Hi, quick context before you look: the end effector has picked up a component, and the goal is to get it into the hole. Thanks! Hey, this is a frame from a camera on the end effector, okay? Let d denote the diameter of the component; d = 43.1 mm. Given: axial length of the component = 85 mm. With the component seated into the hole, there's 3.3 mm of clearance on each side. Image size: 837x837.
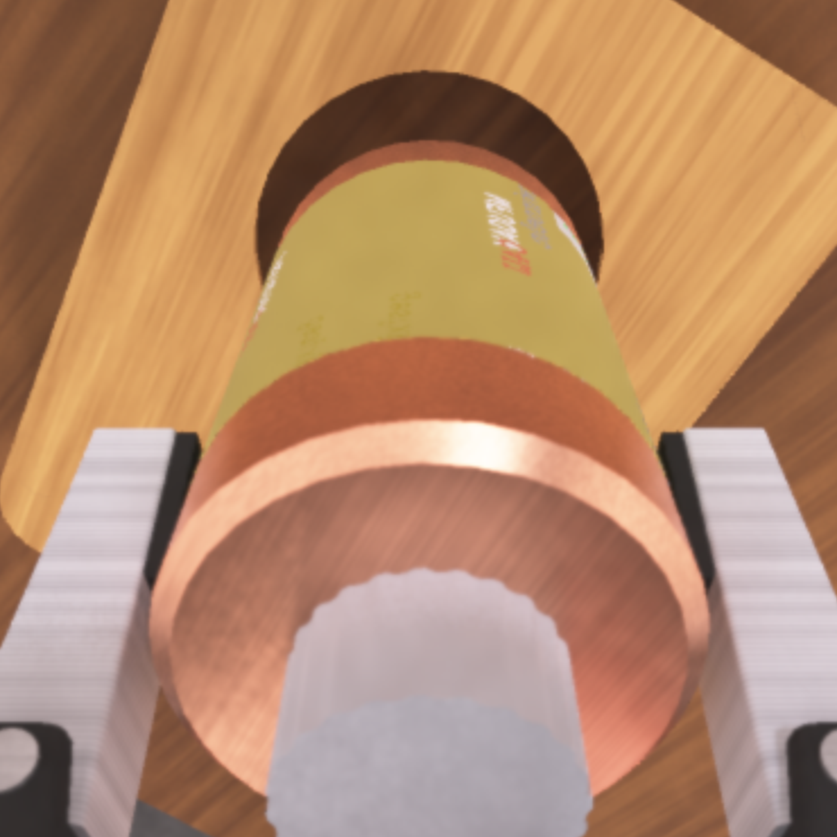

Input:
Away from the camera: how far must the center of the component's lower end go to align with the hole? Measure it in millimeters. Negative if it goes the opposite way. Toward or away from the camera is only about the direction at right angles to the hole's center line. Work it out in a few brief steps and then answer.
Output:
Leading end at [430, 296], hole at [429, 256]
Gap along the axis ≈ 7.1 mm
Pushed straight in, it lands at [430, 276]
Its miss has a component of 20.1 px away from the camera
Scale that way ≈ 6.65 px/mm
Offset = 20.1 / 6.65 = 3.0 mm
So: -3.0
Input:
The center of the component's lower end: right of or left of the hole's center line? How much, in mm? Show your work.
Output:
Leading end at [430, 296], hole at [429, 256]
Gap along the axis ≈ 7.1 mm
Pushed straight in, it lands at [430, 276]
Its miss has a component of 1.1 px right
Scale that way ≈ 6.96 px/mm
Offset = 1.1 / 6.96 = 0.2 mm
So: Right, 0.2 mm
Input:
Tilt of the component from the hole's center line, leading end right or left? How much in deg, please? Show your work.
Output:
Leading end at [430, 296]
50 mm back along its center line: [429, 503]
If it were straight, that would be at [430, 503]
The difference has a component of 0.8 px left
At about 10.43 px/mm, that's 0.8 / 10.43 = 0.1 mm
Its tail end leans asin(0.1 / 50) = 0° that way
So: 0°
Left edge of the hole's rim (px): [255, 256]
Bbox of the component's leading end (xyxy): [288, 153, 570, 417]
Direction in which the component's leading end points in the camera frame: [0.00, -0.56, 0.83]
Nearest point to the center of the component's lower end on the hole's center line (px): [428, 275]
